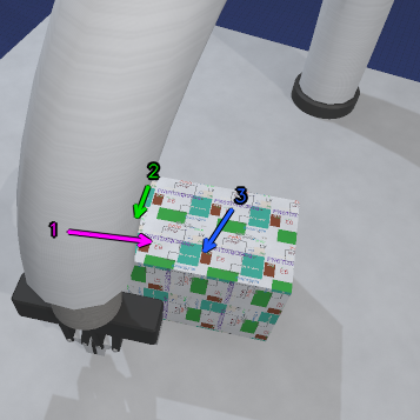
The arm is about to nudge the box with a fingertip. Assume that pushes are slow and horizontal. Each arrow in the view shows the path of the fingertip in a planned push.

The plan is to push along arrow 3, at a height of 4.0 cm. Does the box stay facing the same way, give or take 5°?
Yes
